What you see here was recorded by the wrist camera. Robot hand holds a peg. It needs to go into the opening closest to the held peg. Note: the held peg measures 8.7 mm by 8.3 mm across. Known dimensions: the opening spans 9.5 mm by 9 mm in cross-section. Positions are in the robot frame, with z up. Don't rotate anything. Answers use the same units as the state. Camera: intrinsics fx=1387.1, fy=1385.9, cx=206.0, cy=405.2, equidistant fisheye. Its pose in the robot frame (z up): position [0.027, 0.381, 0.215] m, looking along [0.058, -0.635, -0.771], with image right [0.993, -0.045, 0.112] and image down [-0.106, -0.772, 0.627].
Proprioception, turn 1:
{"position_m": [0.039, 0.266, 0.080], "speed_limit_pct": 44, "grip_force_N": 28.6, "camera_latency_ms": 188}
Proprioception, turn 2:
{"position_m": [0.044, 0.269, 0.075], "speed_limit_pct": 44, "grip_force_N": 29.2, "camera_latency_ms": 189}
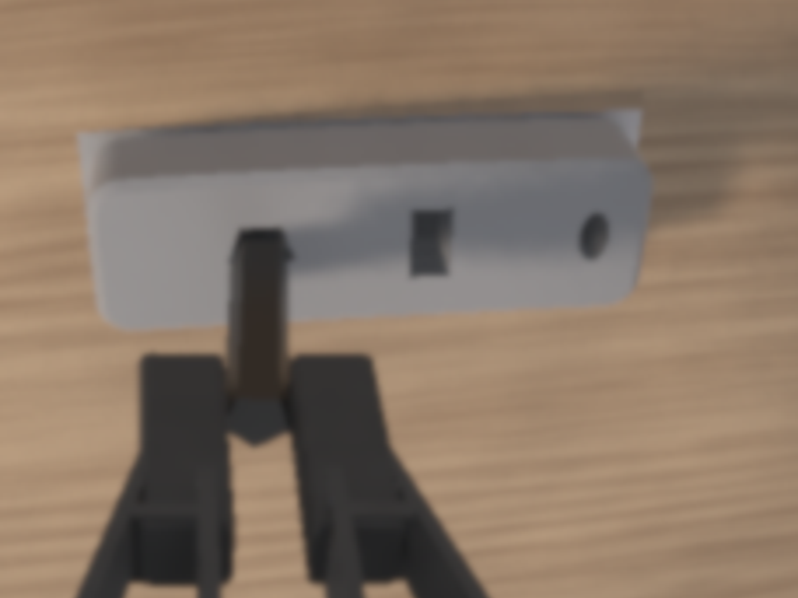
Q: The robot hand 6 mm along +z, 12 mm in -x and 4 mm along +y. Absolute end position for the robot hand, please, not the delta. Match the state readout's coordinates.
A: [0.032, 0.273, 0.081]
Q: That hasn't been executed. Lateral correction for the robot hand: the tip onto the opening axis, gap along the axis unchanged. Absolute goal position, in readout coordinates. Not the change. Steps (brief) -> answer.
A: Now at [0.044, 0.269, 0.075]
Move by [0.000, 0.001, 0.000]
x: 0.044 + 0.000 = 0.044
y: 0.269 + 0.001 = 0.270
z: 0.075 + 0.000 = 0.075
=> [0.044, 0.270, 0.075]
